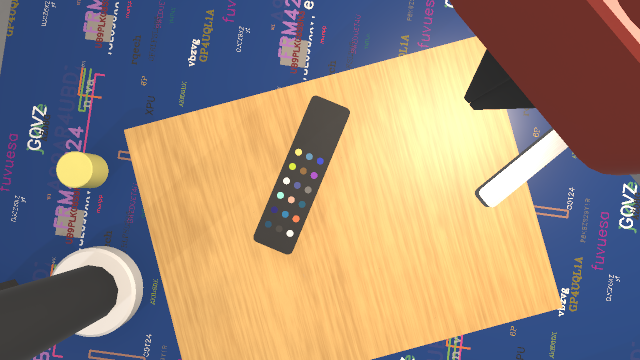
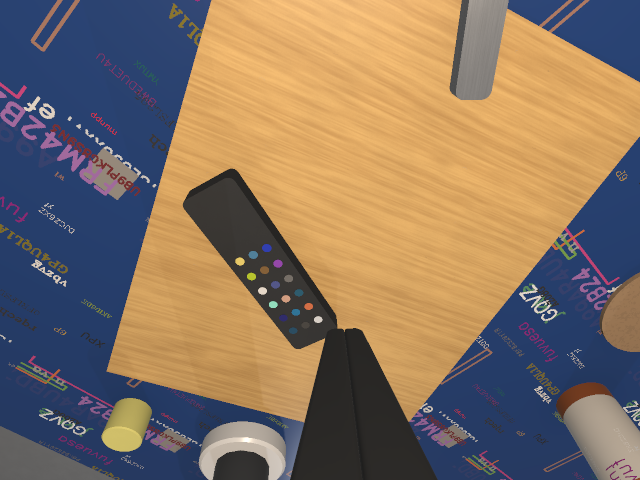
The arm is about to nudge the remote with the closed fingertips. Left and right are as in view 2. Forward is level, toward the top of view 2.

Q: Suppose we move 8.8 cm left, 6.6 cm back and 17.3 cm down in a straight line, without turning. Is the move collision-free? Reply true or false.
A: true
